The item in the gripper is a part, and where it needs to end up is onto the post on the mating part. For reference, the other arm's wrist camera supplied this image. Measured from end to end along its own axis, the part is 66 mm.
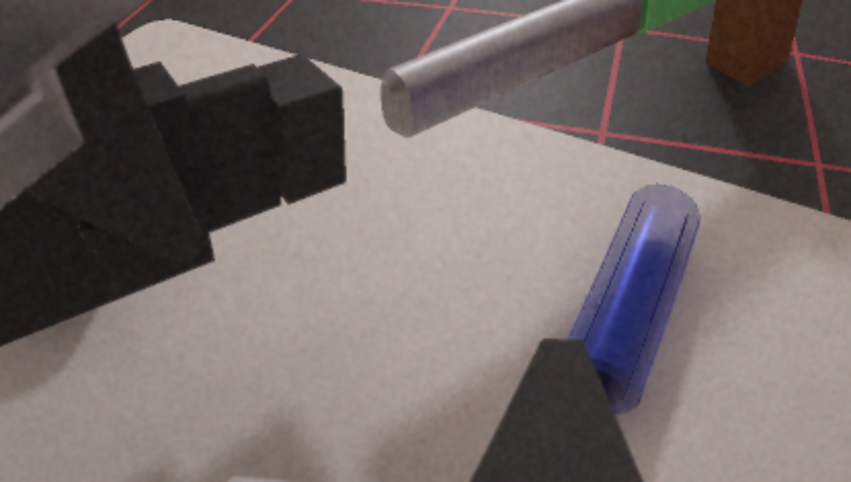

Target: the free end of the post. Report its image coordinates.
[388, 108]
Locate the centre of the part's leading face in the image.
[324, 118]
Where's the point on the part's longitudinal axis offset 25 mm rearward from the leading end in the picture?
[192, 162]
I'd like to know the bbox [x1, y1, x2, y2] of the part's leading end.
[301, 51, 347, 185]
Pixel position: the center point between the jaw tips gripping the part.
[165, 199]
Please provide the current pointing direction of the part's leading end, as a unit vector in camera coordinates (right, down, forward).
[0.76, -0.30, 0.58]
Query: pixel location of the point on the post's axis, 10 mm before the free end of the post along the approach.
[339, 130]
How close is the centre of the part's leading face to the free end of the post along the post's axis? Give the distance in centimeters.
1.03 cm
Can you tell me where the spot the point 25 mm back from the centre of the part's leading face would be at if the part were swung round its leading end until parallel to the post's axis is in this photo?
[195, 175]
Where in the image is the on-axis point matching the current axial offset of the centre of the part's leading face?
[338, 130]
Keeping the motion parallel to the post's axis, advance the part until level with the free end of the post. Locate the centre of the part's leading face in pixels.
[373, 96]
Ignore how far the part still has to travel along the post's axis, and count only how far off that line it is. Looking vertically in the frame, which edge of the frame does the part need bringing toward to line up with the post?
The bottom edge
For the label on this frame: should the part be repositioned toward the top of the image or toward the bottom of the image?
Bottom
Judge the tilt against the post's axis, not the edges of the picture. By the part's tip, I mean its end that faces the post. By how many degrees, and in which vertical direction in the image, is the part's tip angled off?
5° down
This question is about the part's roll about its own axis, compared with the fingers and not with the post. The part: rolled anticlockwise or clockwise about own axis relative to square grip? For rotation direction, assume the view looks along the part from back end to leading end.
anticlockwise
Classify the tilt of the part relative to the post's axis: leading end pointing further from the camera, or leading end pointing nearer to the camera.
further
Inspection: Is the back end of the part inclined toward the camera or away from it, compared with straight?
The back end is inclined 4° toward the camera.
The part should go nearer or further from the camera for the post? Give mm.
Nearer, 4.3 mm.
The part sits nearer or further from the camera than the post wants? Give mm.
Further, 4.3 mm.
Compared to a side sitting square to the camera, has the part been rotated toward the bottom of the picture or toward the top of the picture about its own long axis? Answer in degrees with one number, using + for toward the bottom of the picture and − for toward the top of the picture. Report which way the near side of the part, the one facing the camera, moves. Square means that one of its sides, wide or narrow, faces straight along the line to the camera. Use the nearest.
35
